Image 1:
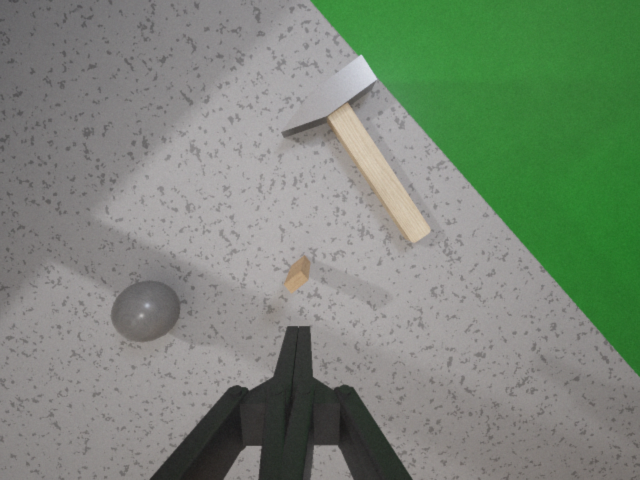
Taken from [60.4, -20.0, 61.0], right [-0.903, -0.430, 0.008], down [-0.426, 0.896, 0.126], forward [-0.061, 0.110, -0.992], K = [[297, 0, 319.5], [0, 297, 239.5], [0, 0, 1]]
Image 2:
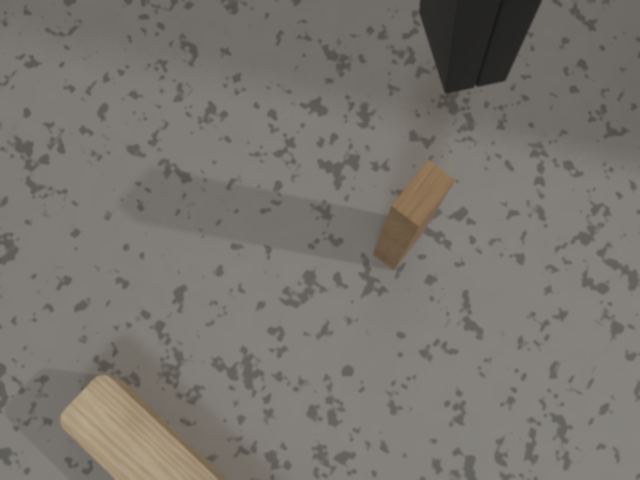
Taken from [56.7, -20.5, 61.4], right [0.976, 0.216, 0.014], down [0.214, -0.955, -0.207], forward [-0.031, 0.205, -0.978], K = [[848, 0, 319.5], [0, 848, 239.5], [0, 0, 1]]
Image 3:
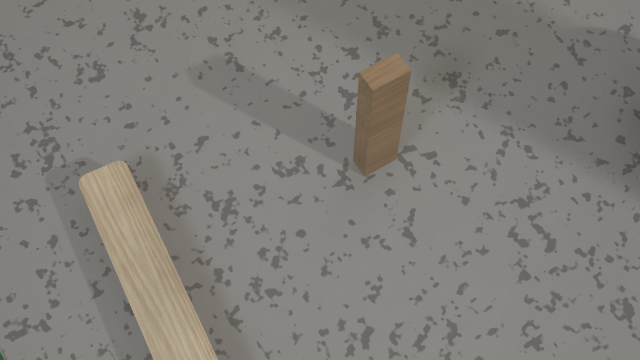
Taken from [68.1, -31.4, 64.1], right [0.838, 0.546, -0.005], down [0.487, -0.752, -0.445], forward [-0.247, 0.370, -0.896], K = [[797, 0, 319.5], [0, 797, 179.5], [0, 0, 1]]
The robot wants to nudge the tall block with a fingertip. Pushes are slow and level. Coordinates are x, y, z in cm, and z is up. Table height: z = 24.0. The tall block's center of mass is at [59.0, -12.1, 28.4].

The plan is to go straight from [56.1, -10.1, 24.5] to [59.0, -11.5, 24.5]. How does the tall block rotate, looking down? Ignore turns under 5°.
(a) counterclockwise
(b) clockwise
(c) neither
b

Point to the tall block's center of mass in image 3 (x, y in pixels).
[379, 120]
